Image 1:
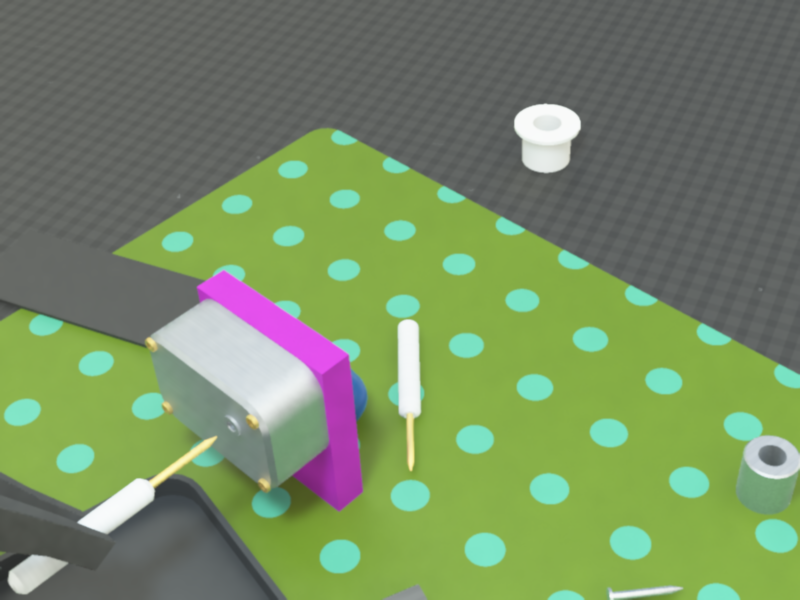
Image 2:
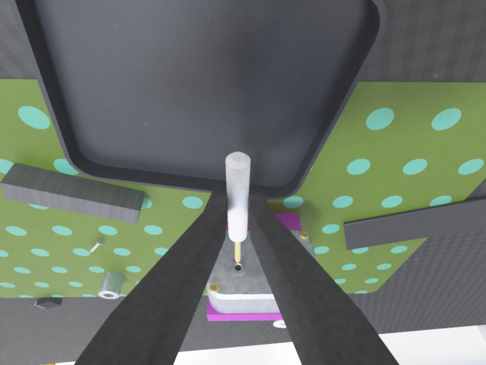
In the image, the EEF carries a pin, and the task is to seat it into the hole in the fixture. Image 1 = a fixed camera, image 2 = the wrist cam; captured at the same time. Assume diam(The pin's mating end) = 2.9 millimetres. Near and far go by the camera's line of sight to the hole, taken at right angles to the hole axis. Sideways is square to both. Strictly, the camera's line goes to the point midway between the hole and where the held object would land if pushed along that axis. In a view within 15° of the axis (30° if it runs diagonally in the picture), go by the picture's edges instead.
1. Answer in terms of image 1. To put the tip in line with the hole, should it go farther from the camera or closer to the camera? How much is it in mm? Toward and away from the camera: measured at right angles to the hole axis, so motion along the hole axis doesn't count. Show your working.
Image 1: tip at (216, 436), hole at (231, 426)
Image 2: tip at (237, 262), hole at (238, 267)
Let g be the gap along the axis, d the offset away from image 1's camera, and s the offset downward in image 1
s ≈ -0.1 mm
In image 1 it looks 6.1 mm out along the axis: 0.93 g + 0.36 d = 6.1
In image 2 it looks -0.3 mm across the axis (right is positive): 0.62 d - 0.79 s = -0.3
Solving: g = 6.8 mm, d = -0.6 mm
Final answer: Farther, 0.6 mm
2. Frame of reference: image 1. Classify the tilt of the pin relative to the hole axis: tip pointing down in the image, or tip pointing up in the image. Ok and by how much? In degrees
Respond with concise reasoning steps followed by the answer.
Tip at (216, 436)
50 mm back along its center line: (102, 521)
If it were straight, that would be at (102, 521)
The difference has a component of 0.0 px down in the image
At about 2.98 px/mm, that's 0.0 / 2.98 = 0.0 mm
Its rear end leans asin(0.0 / 50) = 0° that way
Final answer: 0 degrees
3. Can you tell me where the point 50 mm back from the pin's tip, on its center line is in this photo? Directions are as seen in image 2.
(237, 213)
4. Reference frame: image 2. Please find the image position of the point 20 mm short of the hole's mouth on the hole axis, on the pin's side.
(238, 251)
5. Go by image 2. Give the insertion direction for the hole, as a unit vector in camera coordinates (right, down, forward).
[-0.03, 0.66, 0.75]
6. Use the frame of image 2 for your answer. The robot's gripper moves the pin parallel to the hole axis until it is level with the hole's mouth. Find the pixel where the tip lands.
(237, 267)
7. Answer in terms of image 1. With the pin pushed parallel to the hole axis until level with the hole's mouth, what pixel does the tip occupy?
(231, 426)
